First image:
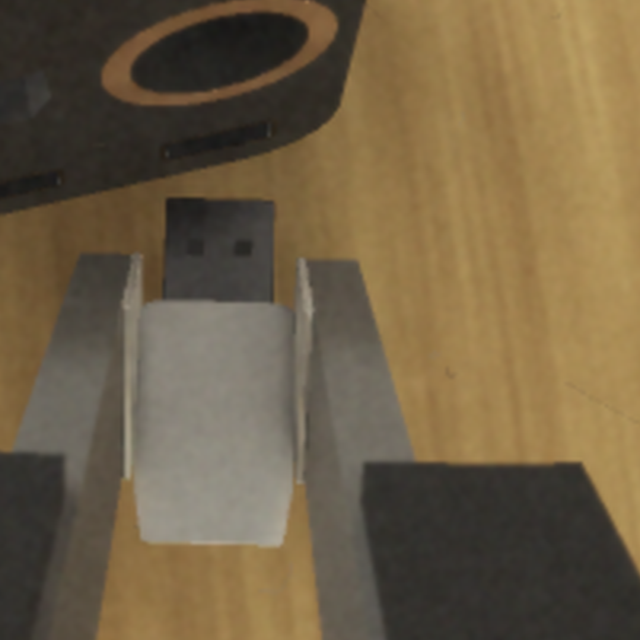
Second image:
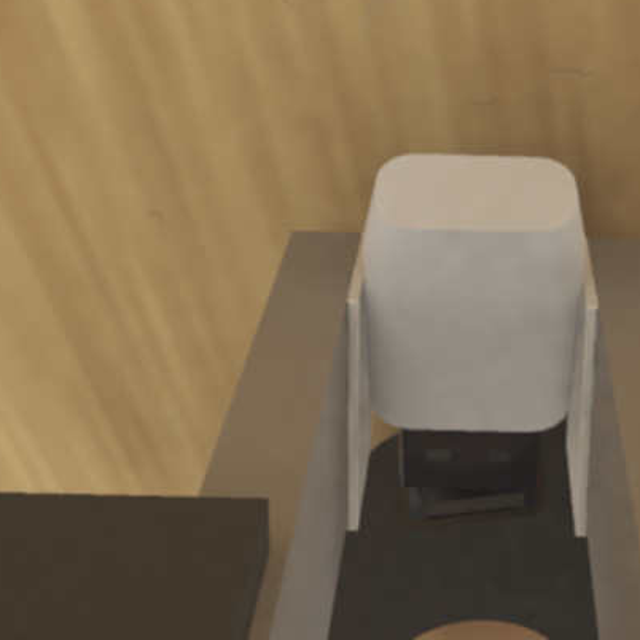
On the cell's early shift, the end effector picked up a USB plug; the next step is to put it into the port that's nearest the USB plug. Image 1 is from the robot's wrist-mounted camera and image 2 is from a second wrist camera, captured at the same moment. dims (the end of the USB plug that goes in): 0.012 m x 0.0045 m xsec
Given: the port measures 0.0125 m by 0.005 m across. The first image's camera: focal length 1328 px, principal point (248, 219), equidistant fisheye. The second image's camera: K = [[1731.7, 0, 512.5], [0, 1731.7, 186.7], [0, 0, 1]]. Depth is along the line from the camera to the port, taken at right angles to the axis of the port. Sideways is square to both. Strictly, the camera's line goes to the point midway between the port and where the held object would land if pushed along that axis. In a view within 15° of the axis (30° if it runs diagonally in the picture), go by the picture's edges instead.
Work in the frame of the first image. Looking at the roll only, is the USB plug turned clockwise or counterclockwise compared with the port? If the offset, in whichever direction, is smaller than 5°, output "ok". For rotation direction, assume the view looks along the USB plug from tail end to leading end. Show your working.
Across its leading end, its midline runs from (166, 202) to (274, 205)
Matched to the port, that would run from (166, 202) to (274, 205)
So it's rolled about 0°
=> ok
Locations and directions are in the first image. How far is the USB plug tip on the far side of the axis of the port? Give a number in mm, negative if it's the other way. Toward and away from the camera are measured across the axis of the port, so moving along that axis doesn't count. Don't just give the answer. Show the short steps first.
The first image: leading end at (220, 203), port at (218, 140)
The second image: leading end at (468, 468), port at (472, 492)
Let g be the gap along the axis, d the offset away from the first image's camera, and s the offset to the right in the first image
s ≈ -1.6 mm
In the first image it looks 6.9 mm out along the axis: 0.95 g + 0.32 d = 6.9
In the second image it looks 2.0 mm out along the axis: 0.56 g + 0.79 d + 0.26 s = 2.0
Solving: g = 8.2 mm, d = -2.7 mm
=> -2.7
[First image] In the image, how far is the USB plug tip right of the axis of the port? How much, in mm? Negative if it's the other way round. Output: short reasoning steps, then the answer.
Leading end at (220, 203), port at (218, 140)
Gap along the axis ≈ 8.2 mm
Pushed straight in, it lands at (203, 136)
Its miss has a component of 13.6 px left
Scale that way ≈ 8.74 px/mm
Offset = 13.6 / 8.74 = 1.6 mm
=> -1.6
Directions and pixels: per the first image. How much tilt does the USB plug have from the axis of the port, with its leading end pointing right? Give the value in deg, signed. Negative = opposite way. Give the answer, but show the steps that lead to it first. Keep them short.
Leading end at (220, 203)
30 mm back along its center line: (213, 473)
If it were straight, that would be at (286, 465)
The difference has a component of 72.9 px left
At about 9.34 px/mm, that's 72.9 / 9.34 = 7.8 mm
Its tail end leans asin(7.8 / 30) = 15° that way, so its leading end points right
=> 15
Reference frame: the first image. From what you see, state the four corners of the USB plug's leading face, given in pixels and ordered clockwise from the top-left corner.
(166, 196), (275, 199), (273, 210), (167, 207)
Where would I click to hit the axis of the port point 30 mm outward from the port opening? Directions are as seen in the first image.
(282, 391)
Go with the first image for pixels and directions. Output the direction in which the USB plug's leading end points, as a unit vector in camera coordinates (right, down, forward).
[0.02, -0.96, 0.26]
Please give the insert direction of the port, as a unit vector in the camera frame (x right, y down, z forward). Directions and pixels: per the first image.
[-0.24, -0.93, 0.26]
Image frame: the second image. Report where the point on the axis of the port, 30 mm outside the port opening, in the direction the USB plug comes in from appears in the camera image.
(382, 306)
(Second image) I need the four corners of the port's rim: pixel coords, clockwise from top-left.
(409, 477), (536, 461), (536, 507), (407, 522)
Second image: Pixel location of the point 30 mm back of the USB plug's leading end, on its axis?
(474, 257)
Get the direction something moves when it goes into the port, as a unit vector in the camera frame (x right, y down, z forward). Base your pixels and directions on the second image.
[0.23, 0.64, 0.73]
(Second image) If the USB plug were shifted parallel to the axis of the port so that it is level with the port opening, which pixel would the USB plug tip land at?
(489, 513)
